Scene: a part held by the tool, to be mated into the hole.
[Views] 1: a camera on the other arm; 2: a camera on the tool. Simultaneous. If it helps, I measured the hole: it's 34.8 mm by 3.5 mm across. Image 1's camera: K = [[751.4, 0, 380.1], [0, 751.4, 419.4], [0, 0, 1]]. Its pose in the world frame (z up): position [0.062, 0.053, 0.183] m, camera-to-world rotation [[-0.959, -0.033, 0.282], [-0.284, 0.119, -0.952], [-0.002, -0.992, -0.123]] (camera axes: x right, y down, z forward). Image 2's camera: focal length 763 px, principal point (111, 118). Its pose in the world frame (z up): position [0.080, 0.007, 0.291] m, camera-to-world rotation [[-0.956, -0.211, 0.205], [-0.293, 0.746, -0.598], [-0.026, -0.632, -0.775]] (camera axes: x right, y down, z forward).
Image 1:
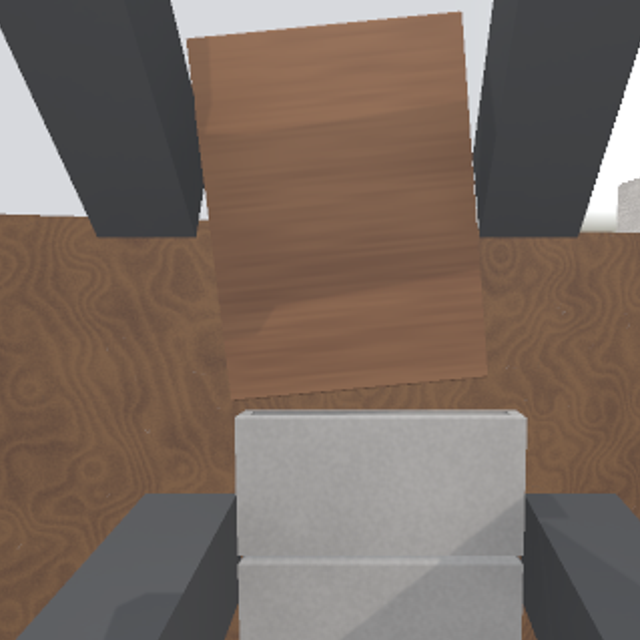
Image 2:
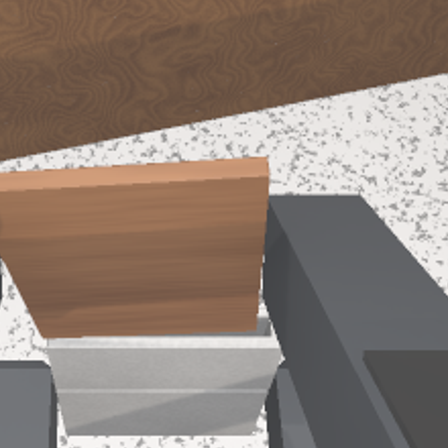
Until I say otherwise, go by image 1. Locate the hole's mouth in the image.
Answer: (380, 412)
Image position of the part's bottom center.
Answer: (359, 388)
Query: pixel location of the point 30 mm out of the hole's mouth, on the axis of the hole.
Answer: (380, 185)
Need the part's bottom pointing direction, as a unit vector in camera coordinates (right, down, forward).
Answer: [0.09, 0.98, 0.16]
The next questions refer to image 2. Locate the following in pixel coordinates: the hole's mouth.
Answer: (164, 326)
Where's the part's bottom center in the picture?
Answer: (148, 327)
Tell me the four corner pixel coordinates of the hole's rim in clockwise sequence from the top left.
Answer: (59, 316), (269, 316), (272, 336), (58, 336)
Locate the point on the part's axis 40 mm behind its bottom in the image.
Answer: (121, 197)
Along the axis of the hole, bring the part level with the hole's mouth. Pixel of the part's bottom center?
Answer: (147, 336)
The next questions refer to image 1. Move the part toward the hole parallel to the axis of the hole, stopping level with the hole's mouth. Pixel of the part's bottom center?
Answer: (359, 413)
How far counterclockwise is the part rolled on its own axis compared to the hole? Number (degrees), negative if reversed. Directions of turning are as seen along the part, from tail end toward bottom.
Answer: 0
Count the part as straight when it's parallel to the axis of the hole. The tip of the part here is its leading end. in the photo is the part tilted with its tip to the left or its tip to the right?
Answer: right
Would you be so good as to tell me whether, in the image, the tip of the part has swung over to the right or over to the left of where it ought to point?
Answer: It has swung 5° over to the right.
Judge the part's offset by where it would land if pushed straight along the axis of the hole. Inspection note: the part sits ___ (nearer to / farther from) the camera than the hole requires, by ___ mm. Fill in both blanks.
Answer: Nearer to, 1.6 mm
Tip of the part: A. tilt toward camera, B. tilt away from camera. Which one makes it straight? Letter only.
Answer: A
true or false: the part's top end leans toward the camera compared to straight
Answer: true
